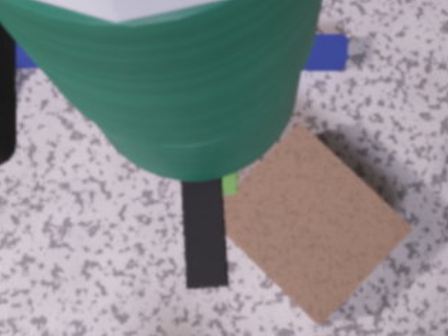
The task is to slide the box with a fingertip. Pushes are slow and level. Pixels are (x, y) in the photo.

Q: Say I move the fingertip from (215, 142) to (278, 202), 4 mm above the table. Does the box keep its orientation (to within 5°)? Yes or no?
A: Yes
